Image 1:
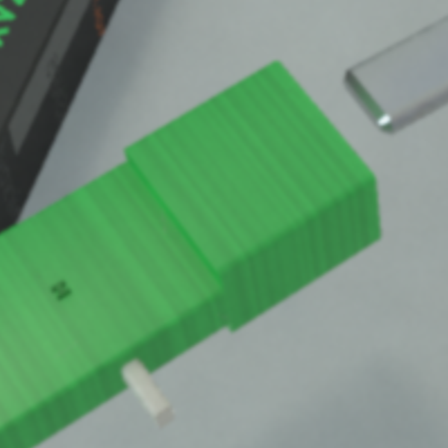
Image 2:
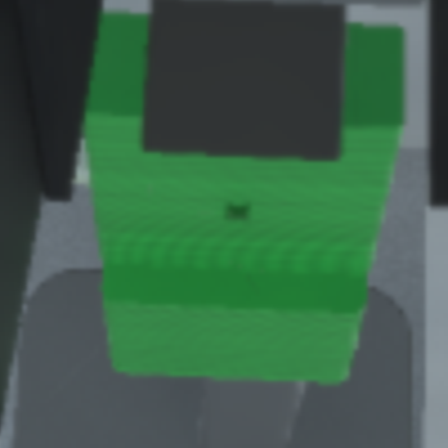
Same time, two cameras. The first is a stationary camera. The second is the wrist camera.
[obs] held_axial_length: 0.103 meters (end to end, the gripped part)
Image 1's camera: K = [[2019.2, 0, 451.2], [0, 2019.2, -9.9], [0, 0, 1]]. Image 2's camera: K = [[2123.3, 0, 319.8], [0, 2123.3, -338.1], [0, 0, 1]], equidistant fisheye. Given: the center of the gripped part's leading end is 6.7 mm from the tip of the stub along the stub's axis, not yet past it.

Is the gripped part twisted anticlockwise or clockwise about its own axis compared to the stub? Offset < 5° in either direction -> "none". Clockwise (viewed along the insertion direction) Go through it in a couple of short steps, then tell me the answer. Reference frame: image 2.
Across its leading end, its midline runs from (115, 297) to (350, 308)
Matched to the stub, that would run from (115, 297) to (350, 308)
So it's rolled about 0°
Final answer: none
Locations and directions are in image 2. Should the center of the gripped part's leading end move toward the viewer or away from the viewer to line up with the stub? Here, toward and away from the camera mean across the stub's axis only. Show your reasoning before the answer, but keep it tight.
Image 2: leading end at (233, 303), stub at (269, 315)
Image 1: leading end at (330, 148), stub at (362, 105)
Let g be the gap along the axis, d the offset away from image 2's camera, and s the offset to the right in image 2
s ≈ -3.3 mm
In image 2 it looks 0.3 mm out along the axis: 0.26 g + 0.96 d + 0.03 s = 0.3
In image 1 it looks 5.6 mm out along the axis: 0.95 g + 0.28 d + 0.12 s = 5.6
Solving: g = 6.7 mm, d = -1.4 mm
Final answer: away
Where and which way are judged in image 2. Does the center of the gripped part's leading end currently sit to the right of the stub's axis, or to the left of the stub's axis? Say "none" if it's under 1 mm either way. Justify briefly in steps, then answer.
Leading end at (233, 303), stub at (269, 315)
Gap along the axis ≈ 6.7 mm
Pushed straight on, it lands at (230, 322)
Its miss has a component of 37.2 px to the left
Scale that way ≈ 11.18 px/mm
Offset = 37.2 / 11.18 = 3.3 mm
Final answer: left
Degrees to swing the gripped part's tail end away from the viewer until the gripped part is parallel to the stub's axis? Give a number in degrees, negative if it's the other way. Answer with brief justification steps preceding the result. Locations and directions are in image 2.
If it were straight, the gripped part would be seen about 15° from end-on
It's seen about 18° from end-on
Its tail end leans 18 - 15 = 3° away from the viewer, so its leading end points toward the viewer
Final answer: -3
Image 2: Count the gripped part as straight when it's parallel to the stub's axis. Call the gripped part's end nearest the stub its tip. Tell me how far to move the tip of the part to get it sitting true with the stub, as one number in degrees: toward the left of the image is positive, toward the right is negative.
2°
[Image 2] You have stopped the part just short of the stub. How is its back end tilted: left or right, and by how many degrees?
Left, 2°
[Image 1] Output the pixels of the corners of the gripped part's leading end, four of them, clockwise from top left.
(276, 55), (378, 177), (383, 241), (286, 122)
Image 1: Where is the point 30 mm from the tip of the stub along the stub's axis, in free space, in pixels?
(136, 229)
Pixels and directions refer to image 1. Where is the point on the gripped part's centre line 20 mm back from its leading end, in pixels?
(180, 239)
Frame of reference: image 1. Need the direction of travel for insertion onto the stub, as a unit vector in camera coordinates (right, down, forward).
[0.82, -0.44, 0.36]
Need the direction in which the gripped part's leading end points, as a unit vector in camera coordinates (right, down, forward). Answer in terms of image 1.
[0.81, -0.48, 0.34]
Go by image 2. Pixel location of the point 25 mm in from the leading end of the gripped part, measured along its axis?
(238, 204)
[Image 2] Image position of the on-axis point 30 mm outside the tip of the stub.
(290, 214)
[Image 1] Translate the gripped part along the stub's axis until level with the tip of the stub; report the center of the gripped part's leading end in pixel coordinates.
(378, 121)
